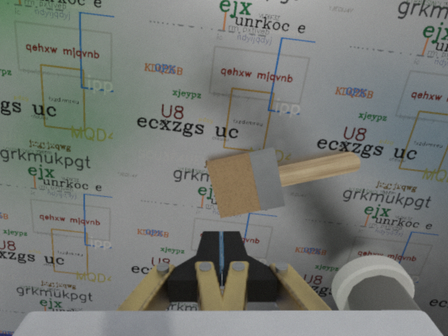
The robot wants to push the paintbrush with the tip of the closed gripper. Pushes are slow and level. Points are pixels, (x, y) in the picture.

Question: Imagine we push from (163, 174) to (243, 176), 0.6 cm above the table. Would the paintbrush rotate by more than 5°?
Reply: No.

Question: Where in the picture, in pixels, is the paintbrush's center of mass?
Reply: (268, 179)
